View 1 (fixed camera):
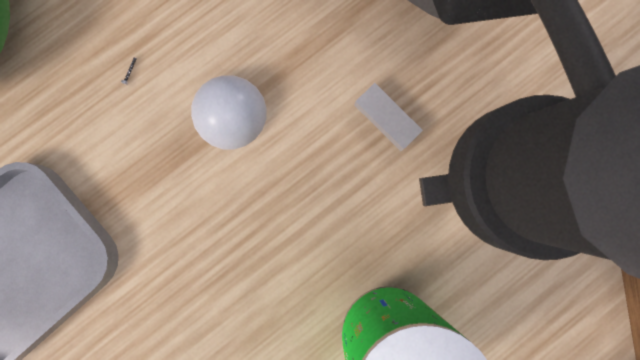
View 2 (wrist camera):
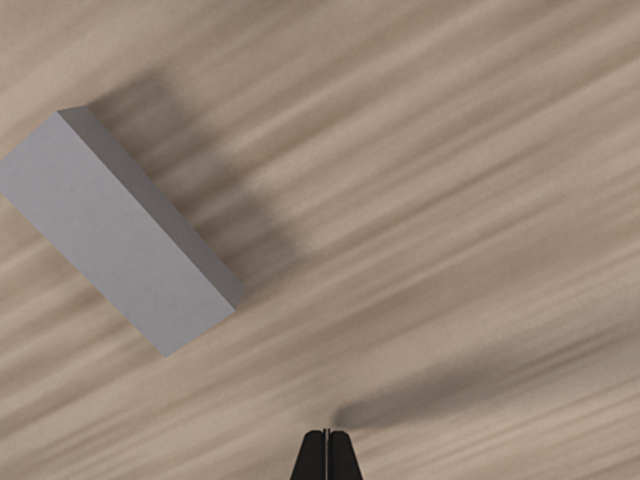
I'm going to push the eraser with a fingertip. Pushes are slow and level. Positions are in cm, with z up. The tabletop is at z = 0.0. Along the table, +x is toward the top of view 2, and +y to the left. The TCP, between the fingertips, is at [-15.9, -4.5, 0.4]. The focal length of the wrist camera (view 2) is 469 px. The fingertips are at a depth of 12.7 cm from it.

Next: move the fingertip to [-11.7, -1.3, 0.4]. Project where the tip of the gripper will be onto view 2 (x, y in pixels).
[193, 300]

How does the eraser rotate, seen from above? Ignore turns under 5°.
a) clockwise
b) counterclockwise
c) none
c
